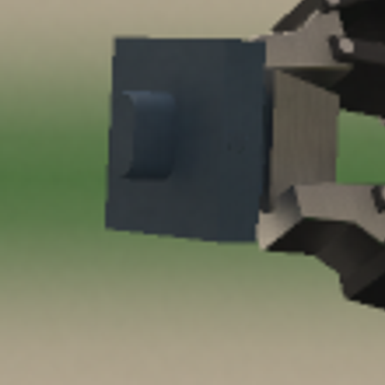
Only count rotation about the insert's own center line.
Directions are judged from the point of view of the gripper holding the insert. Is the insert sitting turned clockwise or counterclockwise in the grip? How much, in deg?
27° counterclockwise
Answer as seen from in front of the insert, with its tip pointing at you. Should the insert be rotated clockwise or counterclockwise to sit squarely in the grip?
Counterclockwise
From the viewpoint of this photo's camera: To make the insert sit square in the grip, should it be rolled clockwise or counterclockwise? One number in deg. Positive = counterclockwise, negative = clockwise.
+27
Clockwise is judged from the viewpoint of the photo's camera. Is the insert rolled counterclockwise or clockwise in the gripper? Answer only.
Clockwise
